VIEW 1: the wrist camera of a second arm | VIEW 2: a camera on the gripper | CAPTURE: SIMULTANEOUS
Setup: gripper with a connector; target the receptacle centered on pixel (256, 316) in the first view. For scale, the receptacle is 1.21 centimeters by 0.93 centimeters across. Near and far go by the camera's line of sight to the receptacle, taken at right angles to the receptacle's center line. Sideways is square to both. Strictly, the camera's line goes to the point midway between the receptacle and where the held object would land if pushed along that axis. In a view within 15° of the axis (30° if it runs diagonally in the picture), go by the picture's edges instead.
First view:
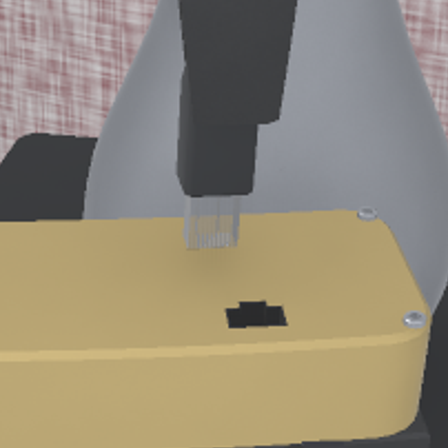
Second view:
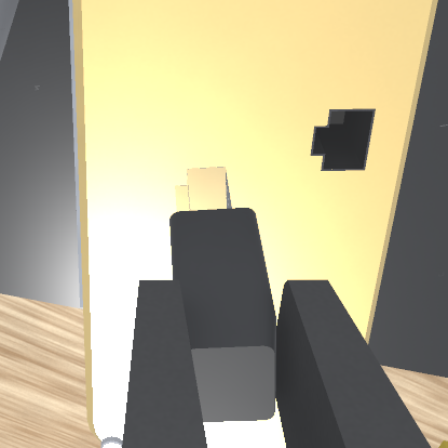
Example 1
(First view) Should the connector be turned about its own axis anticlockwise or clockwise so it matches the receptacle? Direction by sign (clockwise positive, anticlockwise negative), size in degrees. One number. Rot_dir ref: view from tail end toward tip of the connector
5
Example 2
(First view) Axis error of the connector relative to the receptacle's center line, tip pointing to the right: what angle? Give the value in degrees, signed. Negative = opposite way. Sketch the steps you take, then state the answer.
Tip at [209, 242]
20 mm back along its center line: [215, 164]
If it were straight, that would be at [211, 165]
The difference has a component of 3.3 px to the right
At about 4.43 px/mm, that's 3.3 / 4.43 = 0.7 mm
Its tail end leans asin(0.7 / 20) = 2° that way, so its tip points to the left
=> -2
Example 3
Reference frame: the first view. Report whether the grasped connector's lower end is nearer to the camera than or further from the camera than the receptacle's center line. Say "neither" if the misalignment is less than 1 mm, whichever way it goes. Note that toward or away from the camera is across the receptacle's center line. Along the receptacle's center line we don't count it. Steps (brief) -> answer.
The first view: tip at [209, 242], receptacle at [256, 316]
The second view: tip at [207, 194], receptacle at [347, 140]
Let g be the gap along the axis, d the offset away from the first view's camera, and s the offset to the right in the first view
s ≈ -11.1 mm
In the first view it looks 16.9 mm out along the axis: 0.83 g + 0.56 d + 0.01 s = 16.9
In the second view it looks -0.2 mm out along the axis: 0.59 g - 0.45 d - 0.67 s = -0.2
Solving: g = 4.8 mm, d = 23.3 mm
=> further
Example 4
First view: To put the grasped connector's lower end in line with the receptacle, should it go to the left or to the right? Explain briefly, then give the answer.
Tip at [209, 242], receptacle at [256, 316]
Gap along the axis ≈ 5.0 mm
Pushed straight in, it lands at [209, 260]
Its miss has a component of 48.9 px to the left
Scale that way ≈ 4.42 px/mm
Offset = 48.9 / 4.42 = 11.1 mm
=> right
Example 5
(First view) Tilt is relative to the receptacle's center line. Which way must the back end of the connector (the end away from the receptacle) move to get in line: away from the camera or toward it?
Toward it
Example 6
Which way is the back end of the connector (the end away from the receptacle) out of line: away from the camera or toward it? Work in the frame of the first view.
Away from the camera
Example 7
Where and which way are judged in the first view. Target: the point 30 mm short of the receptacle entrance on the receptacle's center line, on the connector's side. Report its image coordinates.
[262, 196]
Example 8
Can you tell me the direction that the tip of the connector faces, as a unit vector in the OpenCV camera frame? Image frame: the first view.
[-0.01, 0.95, 0.30]
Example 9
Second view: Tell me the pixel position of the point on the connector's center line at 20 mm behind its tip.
[216, 267]
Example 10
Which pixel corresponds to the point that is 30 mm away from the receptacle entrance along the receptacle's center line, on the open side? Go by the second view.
[396, 253]
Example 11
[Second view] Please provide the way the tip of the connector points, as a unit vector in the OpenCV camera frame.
[0.06, -0.50, 0.87]
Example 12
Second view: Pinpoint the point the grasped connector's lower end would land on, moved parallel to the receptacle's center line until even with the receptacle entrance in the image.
[204, 178]
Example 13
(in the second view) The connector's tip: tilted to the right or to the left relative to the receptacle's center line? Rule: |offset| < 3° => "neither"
neither
